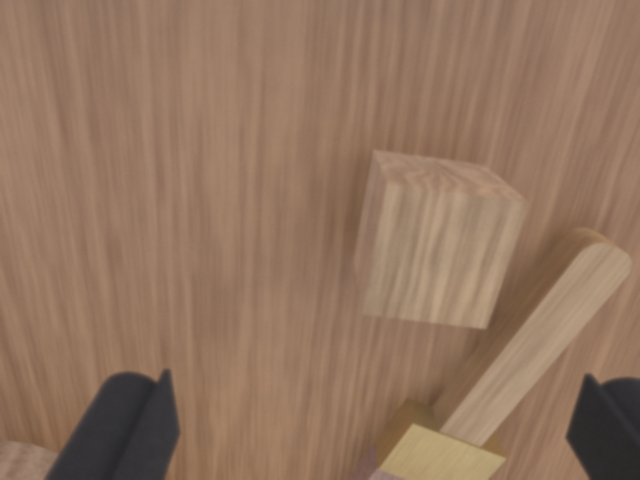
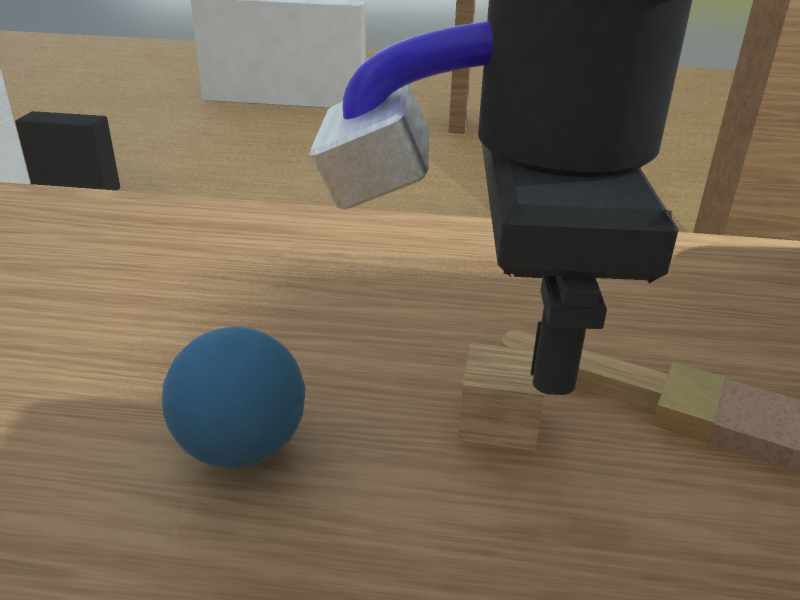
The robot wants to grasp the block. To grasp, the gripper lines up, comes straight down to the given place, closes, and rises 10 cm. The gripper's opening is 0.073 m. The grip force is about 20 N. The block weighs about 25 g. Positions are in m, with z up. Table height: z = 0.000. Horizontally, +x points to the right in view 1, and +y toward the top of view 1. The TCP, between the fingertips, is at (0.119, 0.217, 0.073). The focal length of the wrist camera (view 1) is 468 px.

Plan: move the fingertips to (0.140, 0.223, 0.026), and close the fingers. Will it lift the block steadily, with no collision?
Yes.
